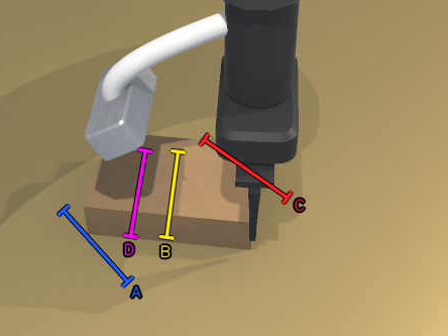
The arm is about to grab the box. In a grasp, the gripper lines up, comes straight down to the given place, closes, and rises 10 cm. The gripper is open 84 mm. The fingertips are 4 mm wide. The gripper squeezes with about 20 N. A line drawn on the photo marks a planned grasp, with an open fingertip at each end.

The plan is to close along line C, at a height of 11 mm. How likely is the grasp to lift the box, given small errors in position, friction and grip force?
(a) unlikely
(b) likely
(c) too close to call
a
